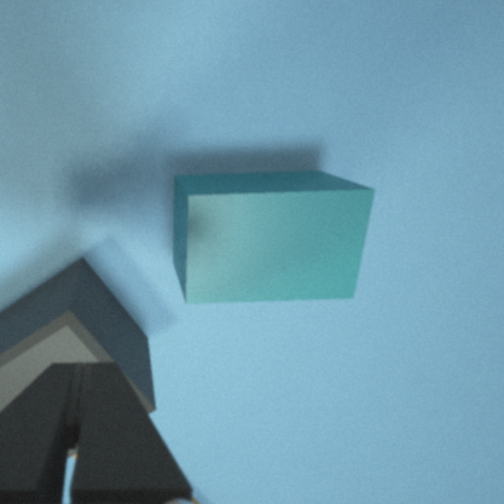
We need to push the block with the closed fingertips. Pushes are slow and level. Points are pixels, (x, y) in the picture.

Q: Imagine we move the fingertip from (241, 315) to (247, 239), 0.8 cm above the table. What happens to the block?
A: It slides along with almost no turn.
